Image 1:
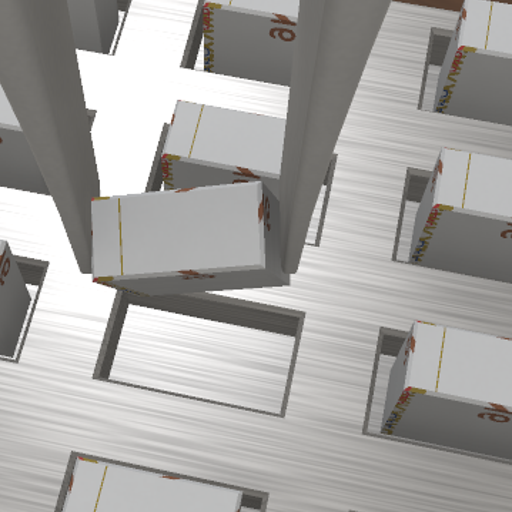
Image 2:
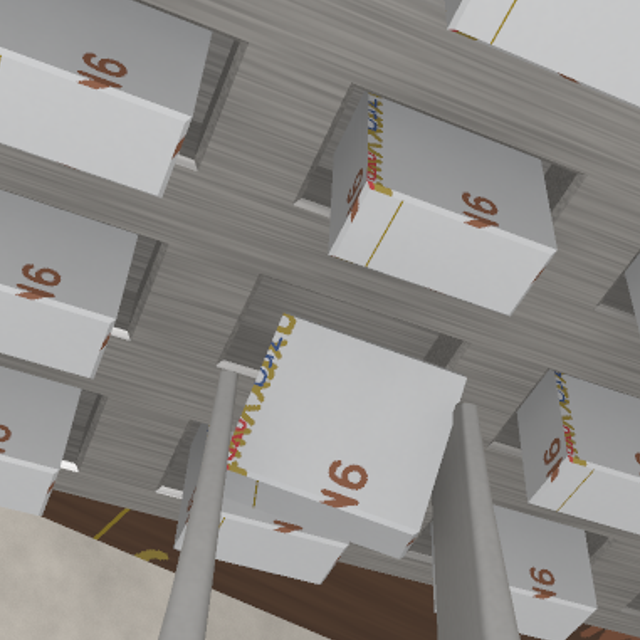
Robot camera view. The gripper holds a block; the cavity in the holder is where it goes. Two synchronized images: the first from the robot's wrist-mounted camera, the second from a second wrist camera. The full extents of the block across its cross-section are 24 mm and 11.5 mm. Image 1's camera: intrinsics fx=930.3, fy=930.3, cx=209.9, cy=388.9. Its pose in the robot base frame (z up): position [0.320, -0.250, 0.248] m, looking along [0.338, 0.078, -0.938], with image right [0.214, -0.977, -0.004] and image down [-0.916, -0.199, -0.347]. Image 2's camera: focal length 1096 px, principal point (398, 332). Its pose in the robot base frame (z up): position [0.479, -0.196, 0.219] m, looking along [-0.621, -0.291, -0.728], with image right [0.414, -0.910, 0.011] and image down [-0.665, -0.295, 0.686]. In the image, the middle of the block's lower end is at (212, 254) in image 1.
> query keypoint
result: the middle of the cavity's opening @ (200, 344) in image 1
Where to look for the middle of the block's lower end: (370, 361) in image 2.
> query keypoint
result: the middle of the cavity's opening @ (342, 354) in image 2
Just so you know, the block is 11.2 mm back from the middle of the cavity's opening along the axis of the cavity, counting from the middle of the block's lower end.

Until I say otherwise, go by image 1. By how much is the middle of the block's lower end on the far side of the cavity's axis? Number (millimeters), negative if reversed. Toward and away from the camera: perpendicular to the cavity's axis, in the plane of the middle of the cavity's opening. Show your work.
Image 1: leading end at (212, 254), cavity at (200, 344)
Image 2: leading end at (370, 361), cavity at (342, 354)
Let g be the gap along the axis, d the offset away from image 1's camera, and s the offset to the right in image 1
s ≈ 2.3 mm
In image 1 it looks 13.9 mm out along the axis: 0.39 g + 0.92 d - 0.02 s = 13.9
In image 2 it looks 0.7 mm out along the axis: 0.7 g - 0.71 d + 0.09 s = 0.7
Solving: g = 11.2 mm, d = 10.4 mm
So: 10.4
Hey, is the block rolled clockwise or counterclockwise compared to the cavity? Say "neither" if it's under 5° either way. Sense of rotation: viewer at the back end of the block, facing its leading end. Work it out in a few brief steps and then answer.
Across its leading end, its midline runs from (211, 221) to (214, 288)
Matched to the cavity, that would run from (218, 221) to (207, 287)
So it's rolled about 12° counterclockwise
So: Counterclockwise
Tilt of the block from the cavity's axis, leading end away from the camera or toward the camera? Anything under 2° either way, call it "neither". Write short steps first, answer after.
Leading end at (212, 254)
20 mm back along its center line: (177, 234)
If it were straight, that would be at (212, 183)
The difference has a component of 43.0 px toward the camera
At about 6.46 px/mm, that's 43.0 / 6.46 = 6.7 mm
Its back end leans asin(6.7 / 20) = 20° that way, so its leading end points away from the camera
So: Away
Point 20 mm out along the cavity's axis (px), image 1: (198, 289)
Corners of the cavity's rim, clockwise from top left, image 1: (124, 280), (300, 315), (280, 412), (98, 375)
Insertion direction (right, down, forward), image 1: [0.00, 0.35, 0.94]
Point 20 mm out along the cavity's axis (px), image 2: (338, 463)
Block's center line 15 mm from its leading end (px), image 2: (332, 465)
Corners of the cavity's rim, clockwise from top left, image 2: (263, 279), (463, 345), (412, 420), (222, 364)
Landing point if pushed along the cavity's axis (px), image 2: (371, 303)
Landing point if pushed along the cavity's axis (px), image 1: (213, 287)
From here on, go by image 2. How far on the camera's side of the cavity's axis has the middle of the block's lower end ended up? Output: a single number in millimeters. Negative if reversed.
9.9
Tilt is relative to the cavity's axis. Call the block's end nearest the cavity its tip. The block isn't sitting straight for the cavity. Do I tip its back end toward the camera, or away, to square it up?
Toward
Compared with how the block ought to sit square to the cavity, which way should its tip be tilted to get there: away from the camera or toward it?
Away from the camera
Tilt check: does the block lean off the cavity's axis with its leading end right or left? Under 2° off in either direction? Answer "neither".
Right
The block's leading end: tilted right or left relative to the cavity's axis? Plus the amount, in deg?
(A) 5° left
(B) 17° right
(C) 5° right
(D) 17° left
B
